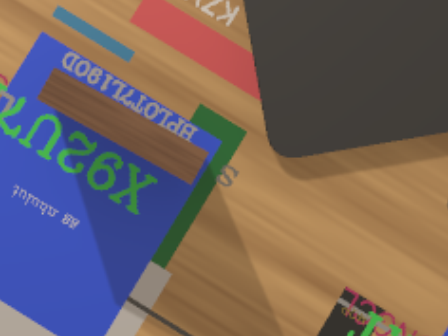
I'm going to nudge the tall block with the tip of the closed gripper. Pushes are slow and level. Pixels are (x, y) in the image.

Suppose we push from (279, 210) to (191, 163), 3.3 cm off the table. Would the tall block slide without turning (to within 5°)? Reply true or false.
true
